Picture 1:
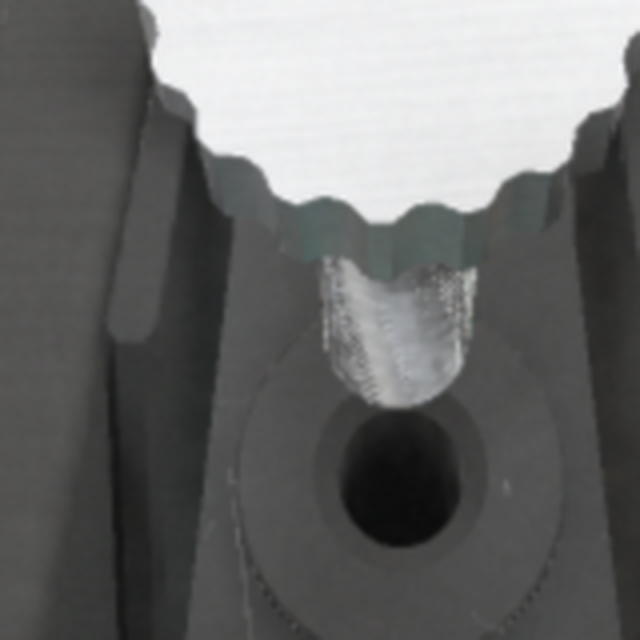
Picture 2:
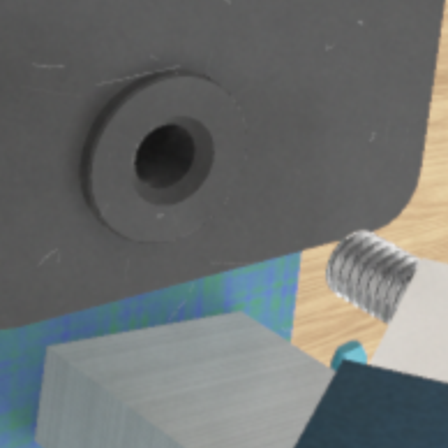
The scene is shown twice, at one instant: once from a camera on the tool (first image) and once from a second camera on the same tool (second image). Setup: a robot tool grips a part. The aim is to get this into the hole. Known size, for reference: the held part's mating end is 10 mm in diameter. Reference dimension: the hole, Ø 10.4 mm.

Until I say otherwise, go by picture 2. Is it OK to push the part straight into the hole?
Yes. It's lined up and straight, so guide it straight in.
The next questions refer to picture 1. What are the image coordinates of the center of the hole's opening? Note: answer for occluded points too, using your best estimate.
(400, 471)
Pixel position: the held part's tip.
(397, 331)
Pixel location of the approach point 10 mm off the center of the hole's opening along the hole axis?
(400, 440)
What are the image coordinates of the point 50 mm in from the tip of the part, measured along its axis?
(395, 34)
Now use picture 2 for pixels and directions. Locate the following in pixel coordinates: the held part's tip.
(351, 261)
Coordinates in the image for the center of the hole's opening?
(173, 161)
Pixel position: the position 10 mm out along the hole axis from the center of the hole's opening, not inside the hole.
(215, 185)
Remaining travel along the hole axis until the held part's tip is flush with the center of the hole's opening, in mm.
39.1 mm
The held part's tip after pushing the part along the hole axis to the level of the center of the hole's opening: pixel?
(173, 160)
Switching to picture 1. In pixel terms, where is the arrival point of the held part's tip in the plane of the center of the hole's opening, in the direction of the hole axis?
(398, 471)
